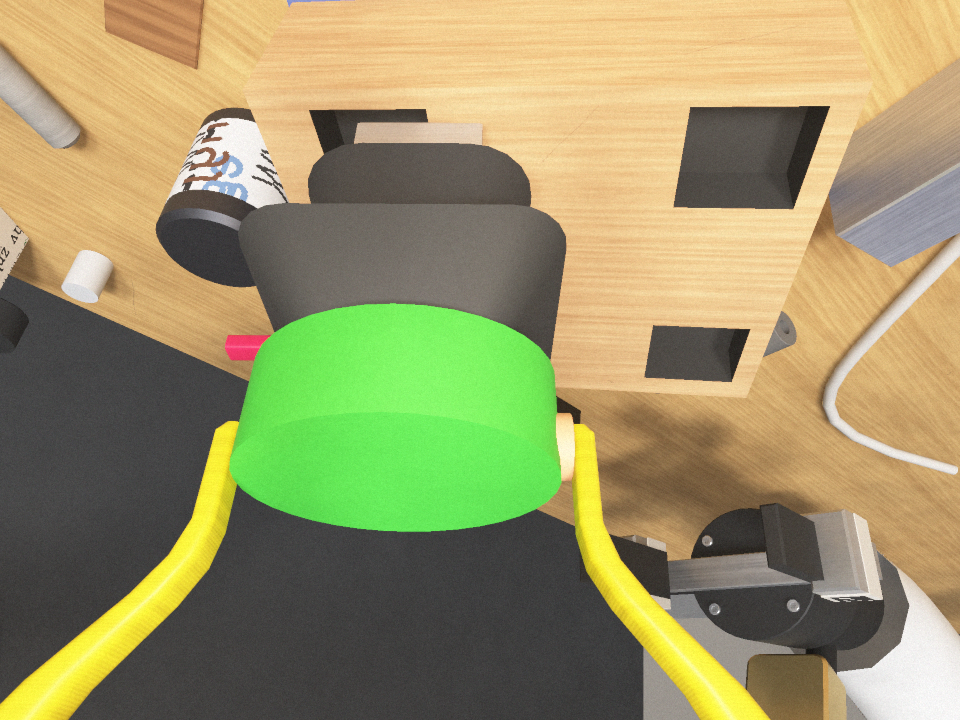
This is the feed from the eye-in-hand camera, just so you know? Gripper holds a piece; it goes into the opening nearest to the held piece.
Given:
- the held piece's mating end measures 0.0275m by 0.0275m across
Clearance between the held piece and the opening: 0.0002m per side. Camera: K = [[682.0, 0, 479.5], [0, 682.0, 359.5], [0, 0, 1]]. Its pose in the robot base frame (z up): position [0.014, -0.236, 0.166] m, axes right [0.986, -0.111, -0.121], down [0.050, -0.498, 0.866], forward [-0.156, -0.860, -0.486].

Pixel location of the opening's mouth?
(379, 159)

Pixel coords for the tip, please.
(424, 170)

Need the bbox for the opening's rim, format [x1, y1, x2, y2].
[308, 109, 443, 204]

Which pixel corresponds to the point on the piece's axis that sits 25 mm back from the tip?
(417, 245)

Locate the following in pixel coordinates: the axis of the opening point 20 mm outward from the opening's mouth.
(360, 215)

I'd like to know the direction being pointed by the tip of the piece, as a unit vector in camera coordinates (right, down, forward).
[0.01, -0.81, 0.58]

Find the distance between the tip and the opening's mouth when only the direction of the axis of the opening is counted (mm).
4

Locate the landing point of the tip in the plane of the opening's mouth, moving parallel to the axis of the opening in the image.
(427, 158)

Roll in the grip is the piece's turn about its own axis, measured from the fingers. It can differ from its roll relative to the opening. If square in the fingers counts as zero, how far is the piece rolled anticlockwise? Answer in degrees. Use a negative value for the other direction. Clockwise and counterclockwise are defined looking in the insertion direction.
0

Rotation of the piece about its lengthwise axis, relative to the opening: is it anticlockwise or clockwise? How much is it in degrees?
6 degrees clockwise

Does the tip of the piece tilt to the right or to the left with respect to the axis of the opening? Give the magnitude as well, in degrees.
7 degrees left

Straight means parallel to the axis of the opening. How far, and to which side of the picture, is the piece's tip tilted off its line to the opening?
7° to the left

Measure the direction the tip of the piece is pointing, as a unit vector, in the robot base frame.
[-0.12, -0.10, -0.99]

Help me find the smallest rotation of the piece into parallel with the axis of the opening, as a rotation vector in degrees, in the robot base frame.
[0, -7, 1]

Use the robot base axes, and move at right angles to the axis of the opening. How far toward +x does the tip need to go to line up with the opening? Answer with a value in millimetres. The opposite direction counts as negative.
-12

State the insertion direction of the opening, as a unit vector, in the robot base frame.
[0.00, -0.10, -0.99]

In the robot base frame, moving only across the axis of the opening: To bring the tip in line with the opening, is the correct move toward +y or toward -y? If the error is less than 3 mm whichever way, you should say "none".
none

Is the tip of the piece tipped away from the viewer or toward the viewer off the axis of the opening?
away

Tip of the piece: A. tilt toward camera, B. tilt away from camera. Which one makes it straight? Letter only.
A

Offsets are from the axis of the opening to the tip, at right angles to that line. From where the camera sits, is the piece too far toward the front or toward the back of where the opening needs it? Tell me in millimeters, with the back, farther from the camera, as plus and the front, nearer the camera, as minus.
-5 mm

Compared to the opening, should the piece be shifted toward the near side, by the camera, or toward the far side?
Toward the far side, 5 mm.

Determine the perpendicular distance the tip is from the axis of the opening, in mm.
12
